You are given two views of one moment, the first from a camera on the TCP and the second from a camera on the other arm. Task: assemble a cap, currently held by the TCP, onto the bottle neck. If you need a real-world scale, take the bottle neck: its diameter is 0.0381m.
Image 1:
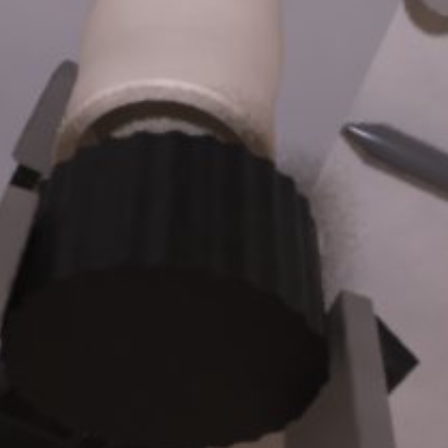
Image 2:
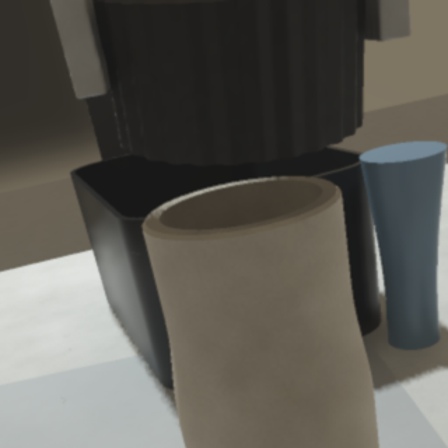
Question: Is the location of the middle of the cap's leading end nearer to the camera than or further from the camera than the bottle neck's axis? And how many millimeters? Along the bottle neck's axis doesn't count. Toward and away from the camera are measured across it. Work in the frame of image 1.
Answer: 0 mm

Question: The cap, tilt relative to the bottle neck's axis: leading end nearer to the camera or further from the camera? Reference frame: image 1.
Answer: Nearer

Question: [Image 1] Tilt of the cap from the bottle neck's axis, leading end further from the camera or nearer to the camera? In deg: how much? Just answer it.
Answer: Nearer, 8 deg

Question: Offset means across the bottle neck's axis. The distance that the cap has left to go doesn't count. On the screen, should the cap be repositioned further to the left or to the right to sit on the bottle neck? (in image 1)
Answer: It should be repositioned further to the left.

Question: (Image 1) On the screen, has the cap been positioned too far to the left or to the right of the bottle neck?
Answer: It has been positioned too far to the right.

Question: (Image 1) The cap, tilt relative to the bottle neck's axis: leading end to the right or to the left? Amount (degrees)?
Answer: Left, 3 deg

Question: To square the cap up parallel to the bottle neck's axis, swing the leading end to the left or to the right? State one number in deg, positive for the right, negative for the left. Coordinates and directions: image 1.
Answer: 3
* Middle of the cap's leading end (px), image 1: [171, 233]
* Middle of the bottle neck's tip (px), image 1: [162, 177]
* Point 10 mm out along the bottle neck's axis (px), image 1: [156, 217]
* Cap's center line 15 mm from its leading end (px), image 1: [165, 319]
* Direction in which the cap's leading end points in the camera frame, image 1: [0.07, -0.59, 0.80]
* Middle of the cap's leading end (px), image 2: [240, 125]
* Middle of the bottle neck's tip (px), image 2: [240, 202]
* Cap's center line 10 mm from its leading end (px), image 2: [235, 65]
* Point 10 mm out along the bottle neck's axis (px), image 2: [230, 148]
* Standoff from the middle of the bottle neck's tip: 14 mm
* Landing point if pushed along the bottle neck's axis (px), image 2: [252, 199]
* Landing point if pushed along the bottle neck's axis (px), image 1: [178, 178]
